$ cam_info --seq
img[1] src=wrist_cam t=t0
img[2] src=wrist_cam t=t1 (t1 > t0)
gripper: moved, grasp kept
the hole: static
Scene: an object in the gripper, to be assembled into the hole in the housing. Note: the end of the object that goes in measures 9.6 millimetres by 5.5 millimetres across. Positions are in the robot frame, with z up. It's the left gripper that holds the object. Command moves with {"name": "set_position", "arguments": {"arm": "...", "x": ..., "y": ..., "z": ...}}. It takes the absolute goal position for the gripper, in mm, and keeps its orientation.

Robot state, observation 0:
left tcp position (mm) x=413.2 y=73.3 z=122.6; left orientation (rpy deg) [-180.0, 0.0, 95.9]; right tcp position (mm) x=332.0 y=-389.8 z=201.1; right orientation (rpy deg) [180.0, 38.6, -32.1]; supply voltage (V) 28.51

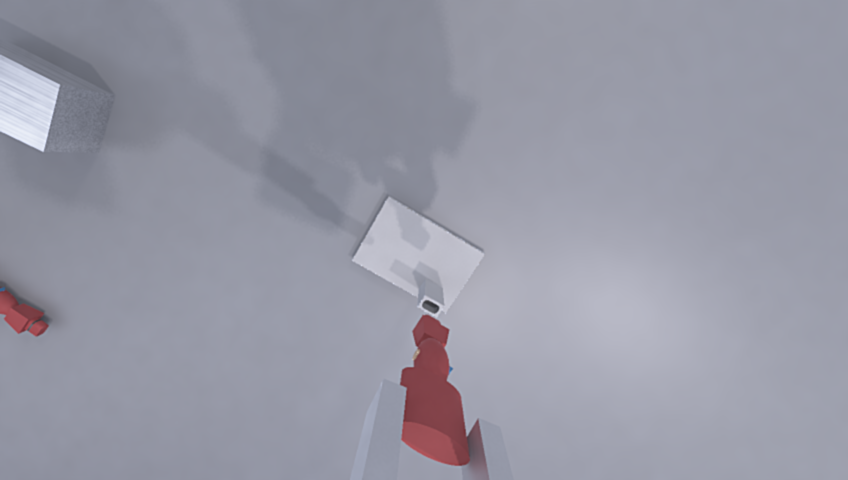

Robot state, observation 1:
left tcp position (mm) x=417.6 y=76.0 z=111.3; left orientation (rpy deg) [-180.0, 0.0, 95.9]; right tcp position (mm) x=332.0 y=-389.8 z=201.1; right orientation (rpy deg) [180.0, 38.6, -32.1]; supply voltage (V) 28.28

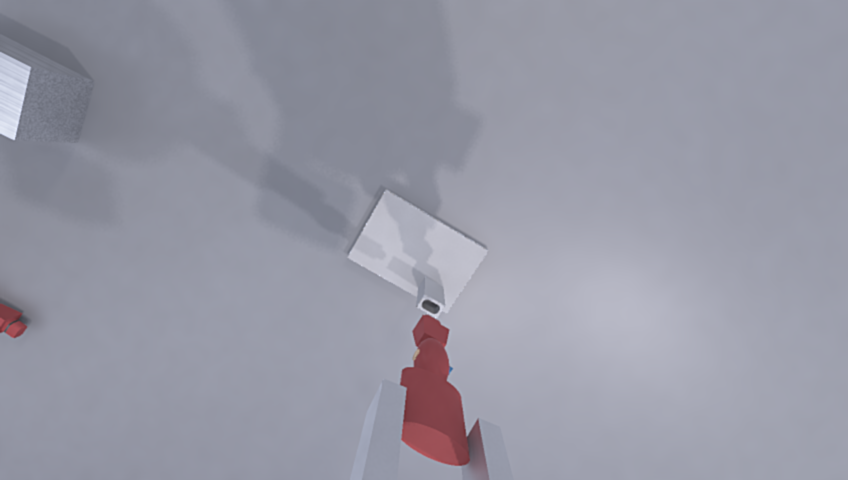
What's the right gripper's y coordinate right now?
-389.8 mm
